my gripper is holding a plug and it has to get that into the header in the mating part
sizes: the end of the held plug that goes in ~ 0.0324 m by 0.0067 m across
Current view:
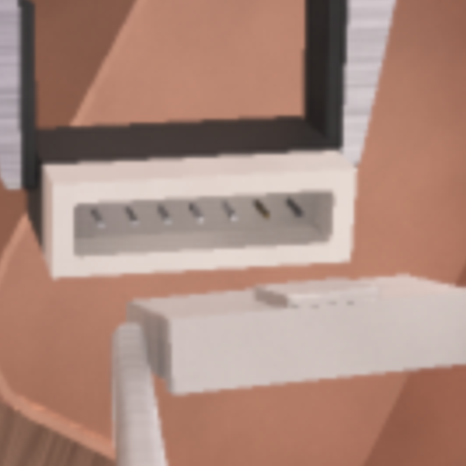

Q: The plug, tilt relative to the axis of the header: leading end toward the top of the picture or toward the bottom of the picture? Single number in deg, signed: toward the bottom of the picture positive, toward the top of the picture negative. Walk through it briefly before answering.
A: Leading end at (271, 318)
10 mm back along its center line: (310, 331)
If it were straight, that would be at (298, 358)
The difference has a component of 24.1 px toward the top of the picture
At about 9.07 px/mm, that's 24.1 / 9.07 = 2.7 mm
Its tail end leans asin(2.7 / 10) = 16° that way, so its leading end points toward the bottom of the picture
=> +16
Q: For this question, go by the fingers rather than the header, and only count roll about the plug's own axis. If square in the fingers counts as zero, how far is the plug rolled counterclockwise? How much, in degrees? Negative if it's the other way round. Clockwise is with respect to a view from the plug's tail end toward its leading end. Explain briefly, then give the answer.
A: Across its leading end, its midline runs from (269, 287) to (272, 349)
Square in the fingers, that would run from (271, 287) to (270, 349)
So it's rolled about 3° counterclockwise
=> +3
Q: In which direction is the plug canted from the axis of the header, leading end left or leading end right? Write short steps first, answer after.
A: Leading end at (271, 318)
10 mm back along its center line: (310, 331)
If it were straight, that would be at (298, 358)
The difference has a component of 11.4 px right
At about 9.69 px/mm, that's 11.4 / 9.69 = 1.2 mm
Its tail end leans asin(1.2 / 10) = 7° that way, so its leading end points left
=> left
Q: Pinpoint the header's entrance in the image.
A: (204, 223)
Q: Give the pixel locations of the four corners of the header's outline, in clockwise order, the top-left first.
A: (73, 203), (334, 190), (331, 243), (73, 257)
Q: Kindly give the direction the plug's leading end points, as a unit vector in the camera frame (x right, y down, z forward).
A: [-0.20, -0.06, 0.98]
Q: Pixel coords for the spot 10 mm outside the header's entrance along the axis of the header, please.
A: (224, 252)
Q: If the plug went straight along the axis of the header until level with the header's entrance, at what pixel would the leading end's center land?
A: (204, 222)
